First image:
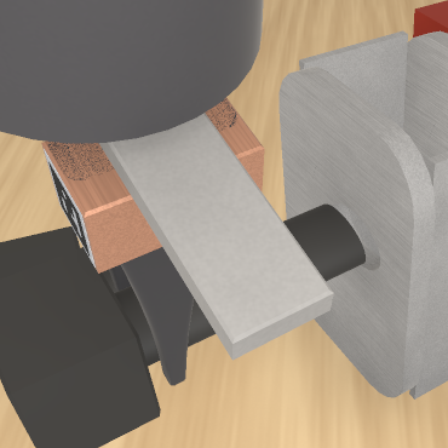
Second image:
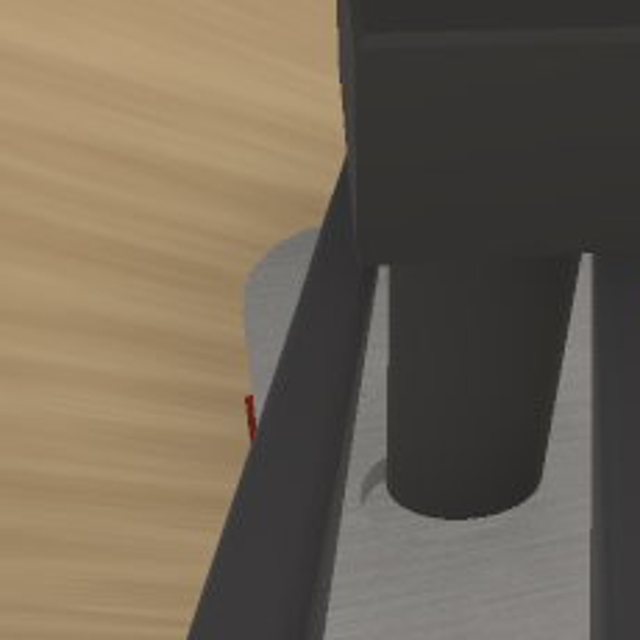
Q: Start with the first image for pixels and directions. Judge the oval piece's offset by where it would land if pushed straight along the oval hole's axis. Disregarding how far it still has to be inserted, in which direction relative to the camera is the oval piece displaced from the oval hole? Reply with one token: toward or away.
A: away
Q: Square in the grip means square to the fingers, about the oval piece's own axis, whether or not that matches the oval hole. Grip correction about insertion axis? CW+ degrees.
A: +11°
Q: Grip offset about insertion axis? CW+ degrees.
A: -11°
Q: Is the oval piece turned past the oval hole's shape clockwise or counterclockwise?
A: clockwise
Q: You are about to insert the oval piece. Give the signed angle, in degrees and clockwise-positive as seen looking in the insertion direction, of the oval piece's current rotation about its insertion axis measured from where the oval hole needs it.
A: +5°
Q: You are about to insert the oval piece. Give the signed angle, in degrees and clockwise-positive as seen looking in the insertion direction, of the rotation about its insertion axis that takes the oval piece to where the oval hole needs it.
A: -5°
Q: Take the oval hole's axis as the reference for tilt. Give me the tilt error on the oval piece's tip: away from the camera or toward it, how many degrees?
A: Toward the camera, 2°
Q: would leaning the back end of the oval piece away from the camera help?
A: no
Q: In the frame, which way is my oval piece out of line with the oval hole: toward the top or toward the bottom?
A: top
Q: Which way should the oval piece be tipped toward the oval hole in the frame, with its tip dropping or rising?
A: dropping
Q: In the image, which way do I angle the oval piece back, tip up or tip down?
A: Tip down
